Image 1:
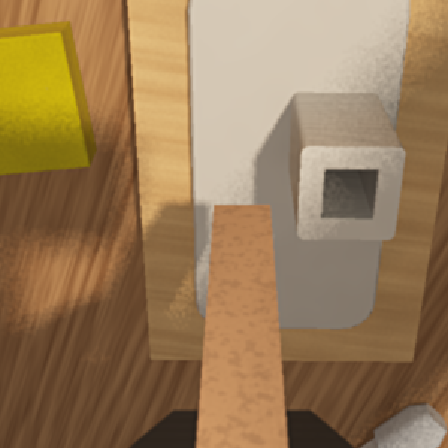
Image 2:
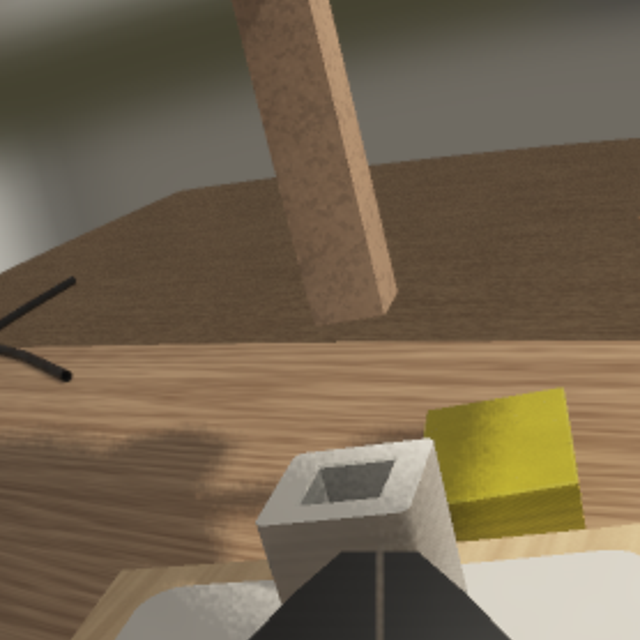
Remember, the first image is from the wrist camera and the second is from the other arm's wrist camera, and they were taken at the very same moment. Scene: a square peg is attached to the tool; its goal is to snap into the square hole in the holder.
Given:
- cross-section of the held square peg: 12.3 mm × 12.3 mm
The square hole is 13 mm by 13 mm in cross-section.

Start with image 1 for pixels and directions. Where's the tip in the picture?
x=242, y=229
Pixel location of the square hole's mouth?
x=349, y=195
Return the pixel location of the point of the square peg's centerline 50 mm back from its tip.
x=242, y=365
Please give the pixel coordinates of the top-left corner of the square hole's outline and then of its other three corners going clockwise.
x=324, y=169, x=379, y=170, x=373, y=219, x=321, y=218
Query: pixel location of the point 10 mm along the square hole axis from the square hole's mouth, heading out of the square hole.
x=354, y=213
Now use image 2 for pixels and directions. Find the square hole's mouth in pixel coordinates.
x=347, y=480
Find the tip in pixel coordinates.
x=356, y=308
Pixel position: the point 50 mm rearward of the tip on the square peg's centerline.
x=287, y=24
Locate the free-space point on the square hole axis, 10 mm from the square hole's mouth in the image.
x=332, y=423
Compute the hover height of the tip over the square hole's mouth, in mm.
19.6 mm
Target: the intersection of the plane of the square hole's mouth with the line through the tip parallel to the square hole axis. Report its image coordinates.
x=382, y=411
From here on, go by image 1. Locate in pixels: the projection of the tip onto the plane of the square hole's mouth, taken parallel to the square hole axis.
x=242, y=192
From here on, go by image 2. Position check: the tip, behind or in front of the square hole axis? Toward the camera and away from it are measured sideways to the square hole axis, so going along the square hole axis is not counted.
behind
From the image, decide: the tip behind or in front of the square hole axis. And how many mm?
behind, 24.7 mm
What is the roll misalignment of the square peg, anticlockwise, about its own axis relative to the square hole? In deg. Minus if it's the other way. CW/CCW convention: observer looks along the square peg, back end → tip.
+0.6
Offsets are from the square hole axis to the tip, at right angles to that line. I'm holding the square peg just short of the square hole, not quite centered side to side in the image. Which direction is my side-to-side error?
Rightward.
